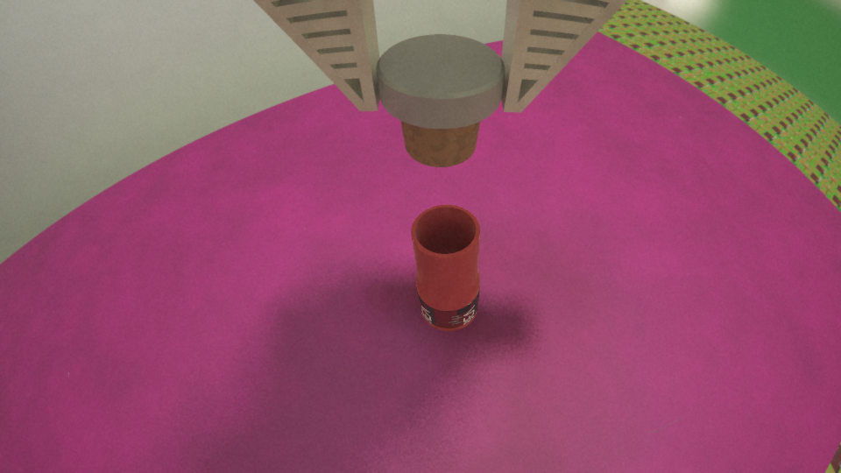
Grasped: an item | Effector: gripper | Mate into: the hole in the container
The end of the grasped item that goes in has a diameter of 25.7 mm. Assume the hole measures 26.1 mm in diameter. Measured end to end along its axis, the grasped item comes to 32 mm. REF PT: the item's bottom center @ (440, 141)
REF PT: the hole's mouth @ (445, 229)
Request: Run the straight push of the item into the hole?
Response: Not yet. Tilt the item's top 3 degrees to the left and 6 degrees further from the camera, pivoting on its bottom. Then push it straight in.
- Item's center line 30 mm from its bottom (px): (440, 65)
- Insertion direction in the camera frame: [0.09, 0.62, 0.78]
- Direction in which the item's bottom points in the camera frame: [0.04, 0.54, 0.84]
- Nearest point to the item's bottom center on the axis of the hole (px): (440, 141)
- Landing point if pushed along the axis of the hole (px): (445, 229)
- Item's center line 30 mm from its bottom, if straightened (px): (434, 60)
